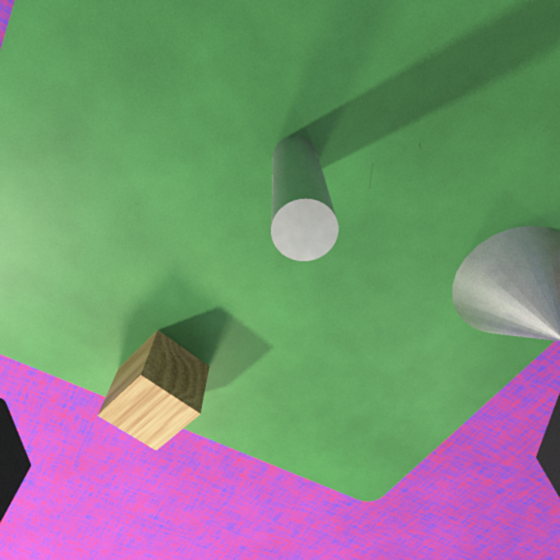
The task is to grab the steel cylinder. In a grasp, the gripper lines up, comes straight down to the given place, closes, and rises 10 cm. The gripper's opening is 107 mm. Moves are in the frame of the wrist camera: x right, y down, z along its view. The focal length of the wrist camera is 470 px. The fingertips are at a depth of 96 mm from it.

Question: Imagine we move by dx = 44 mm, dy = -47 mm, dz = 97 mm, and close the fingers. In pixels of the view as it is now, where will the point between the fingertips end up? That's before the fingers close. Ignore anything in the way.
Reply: (387, 239)

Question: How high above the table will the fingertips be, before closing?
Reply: 71 mm

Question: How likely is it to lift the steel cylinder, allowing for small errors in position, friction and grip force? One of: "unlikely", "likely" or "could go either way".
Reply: unlikely

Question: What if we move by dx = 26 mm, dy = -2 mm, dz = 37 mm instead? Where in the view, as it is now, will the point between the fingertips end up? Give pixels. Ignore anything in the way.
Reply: (375, 382)

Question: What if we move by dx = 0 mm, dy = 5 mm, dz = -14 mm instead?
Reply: (283, 485)

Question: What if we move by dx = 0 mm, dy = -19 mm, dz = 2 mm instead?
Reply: (282, 335)

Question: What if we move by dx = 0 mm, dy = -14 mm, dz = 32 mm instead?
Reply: (282, 339)
